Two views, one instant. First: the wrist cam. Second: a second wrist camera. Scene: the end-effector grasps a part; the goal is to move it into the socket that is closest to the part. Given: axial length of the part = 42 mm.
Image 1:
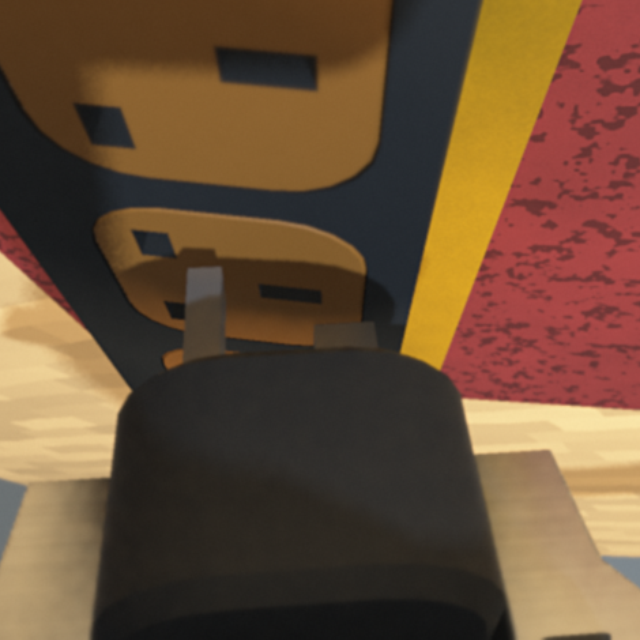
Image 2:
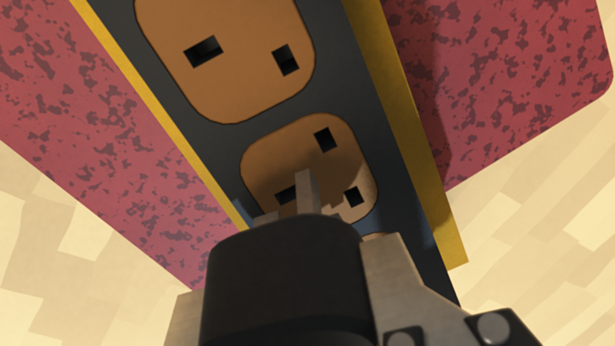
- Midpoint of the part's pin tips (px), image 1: (287, 332)
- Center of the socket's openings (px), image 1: (236, 288)
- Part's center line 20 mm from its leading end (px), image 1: (294, 467)
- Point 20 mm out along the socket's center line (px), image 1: (210, 429)
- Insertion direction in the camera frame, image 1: [0.12, -0.89, 0.43]
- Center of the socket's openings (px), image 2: (312, 183)
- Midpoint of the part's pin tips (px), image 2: (291, 208)
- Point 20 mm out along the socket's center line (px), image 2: (322, 222)
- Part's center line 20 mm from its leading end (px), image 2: (295, 271)
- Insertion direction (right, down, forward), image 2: [-0.13, -0.47, 0.87]
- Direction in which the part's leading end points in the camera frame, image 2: [-0.07, -0.74, 0.67]
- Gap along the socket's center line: 6.2 mm
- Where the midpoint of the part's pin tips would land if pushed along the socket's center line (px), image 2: (290, 197)
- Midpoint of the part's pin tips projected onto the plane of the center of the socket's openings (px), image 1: (293, 291)
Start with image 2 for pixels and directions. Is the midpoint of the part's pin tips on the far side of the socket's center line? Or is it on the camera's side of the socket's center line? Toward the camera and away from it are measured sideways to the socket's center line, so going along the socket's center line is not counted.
Far side
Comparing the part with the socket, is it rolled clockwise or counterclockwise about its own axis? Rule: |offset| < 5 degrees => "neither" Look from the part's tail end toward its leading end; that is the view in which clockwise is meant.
neither
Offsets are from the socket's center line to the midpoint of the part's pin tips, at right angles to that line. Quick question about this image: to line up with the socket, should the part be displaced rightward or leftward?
It should be displaced rightward.
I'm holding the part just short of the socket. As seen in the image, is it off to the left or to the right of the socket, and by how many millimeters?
To the left, 7.4 mm
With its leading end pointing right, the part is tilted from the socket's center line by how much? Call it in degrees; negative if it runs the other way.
6
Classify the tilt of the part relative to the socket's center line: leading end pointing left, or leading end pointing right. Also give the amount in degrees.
6 degrees right
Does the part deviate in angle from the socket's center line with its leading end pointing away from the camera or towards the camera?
Towards
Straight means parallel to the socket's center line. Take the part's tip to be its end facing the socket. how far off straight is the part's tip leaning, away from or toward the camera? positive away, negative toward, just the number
-19°
